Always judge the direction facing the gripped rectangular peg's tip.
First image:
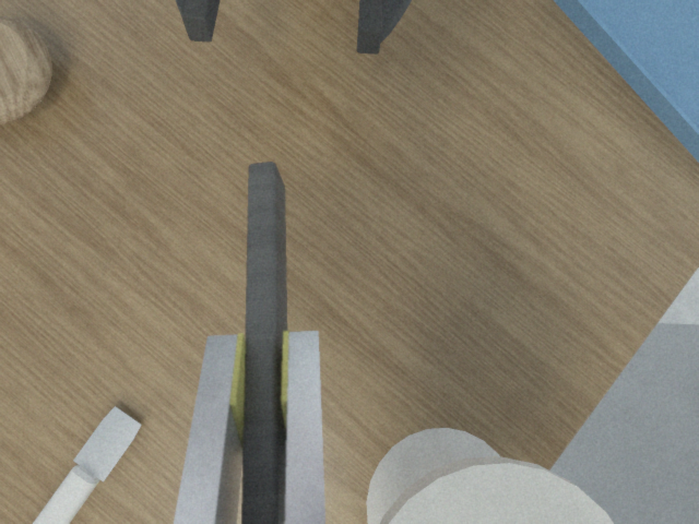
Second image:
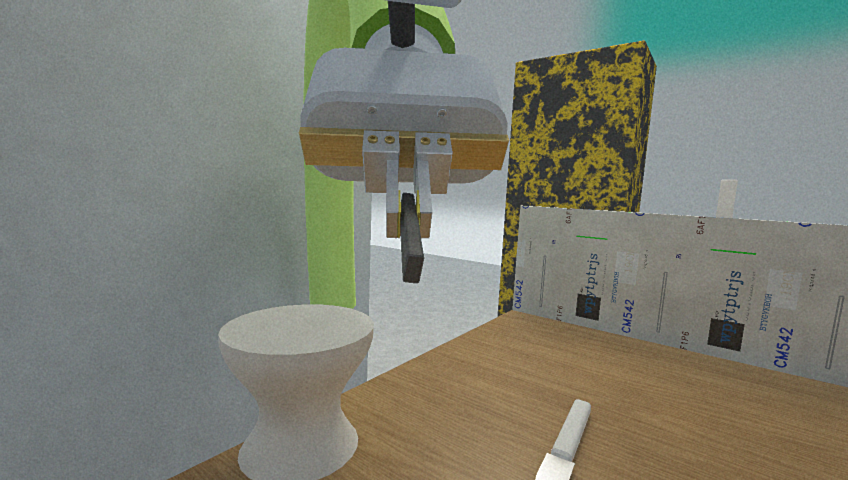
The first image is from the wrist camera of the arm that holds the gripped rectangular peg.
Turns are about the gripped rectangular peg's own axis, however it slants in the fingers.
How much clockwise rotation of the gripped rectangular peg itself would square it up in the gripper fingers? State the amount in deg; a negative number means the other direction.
-8

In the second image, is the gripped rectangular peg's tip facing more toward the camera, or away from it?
Toward
